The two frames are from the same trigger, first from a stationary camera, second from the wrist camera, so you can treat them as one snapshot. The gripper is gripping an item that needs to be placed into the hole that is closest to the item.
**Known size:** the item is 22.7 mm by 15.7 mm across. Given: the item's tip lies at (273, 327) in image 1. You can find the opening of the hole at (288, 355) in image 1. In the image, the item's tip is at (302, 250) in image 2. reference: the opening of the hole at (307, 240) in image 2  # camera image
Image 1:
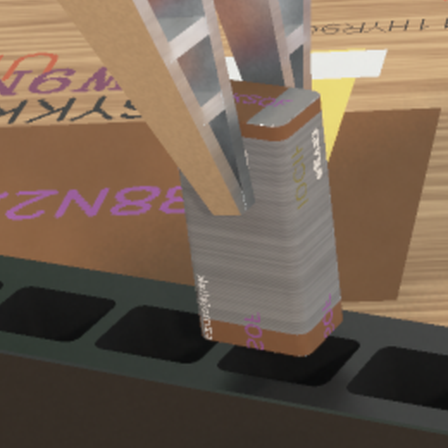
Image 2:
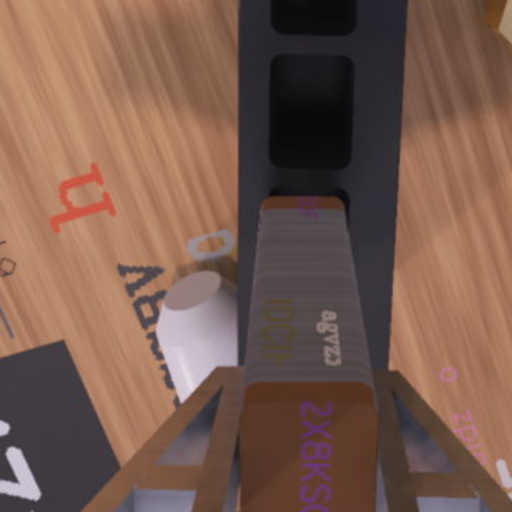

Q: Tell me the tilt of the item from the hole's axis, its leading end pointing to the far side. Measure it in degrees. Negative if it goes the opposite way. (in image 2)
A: -1.5
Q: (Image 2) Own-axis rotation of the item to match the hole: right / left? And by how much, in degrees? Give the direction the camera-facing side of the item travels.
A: 0.8 degrees right
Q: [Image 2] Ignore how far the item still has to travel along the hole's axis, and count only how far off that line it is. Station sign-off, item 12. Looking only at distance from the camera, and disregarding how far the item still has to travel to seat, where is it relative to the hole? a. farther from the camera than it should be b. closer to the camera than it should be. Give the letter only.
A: b
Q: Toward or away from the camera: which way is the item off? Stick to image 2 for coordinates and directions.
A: Toward the camera
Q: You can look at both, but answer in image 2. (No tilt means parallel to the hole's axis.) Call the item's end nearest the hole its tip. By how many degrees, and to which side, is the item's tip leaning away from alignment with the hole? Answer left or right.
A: 2.0 degrees, left
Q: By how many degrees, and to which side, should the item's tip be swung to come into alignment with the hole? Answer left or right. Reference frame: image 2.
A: 2.0 degrees, right
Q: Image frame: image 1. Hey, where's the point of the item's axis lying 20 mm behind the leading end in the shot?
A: (261, 231)
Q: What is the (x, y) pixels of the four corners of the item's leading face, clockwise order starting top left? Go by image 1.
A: (197, 338), (240, 298), (347, 316), (307, 358)
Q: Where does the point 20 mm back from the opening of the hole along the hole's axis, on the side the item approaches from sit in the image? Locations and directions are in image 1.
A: (273, 261)
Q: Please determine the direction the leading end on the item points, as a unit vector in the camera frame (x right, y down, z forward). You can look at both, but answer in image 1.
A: [0.04, 0.88, 0.48]
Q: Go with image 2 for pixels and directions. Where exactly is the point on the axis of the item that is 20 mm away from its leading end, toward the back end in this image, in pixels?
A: (304, 326)
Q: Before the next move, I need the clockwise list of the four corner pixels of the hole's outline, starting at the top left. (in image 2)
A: (268, 185), (350, 187), (346, 293), (266, 291)
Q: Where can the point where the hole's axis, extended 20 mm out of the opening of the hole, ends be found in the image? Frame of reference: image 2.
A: (306, 306)
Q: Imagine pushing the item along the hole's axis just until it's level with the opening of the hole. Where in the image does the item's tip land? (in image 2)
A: (302, 232)
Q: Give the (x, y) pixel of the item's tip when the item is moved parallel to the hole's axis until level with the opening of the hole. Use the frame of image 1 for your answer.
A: (278, 356)
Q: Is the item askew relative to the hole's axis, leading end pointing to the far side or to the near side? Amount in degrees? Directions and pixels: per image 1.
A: 0.8 degrees to the near side
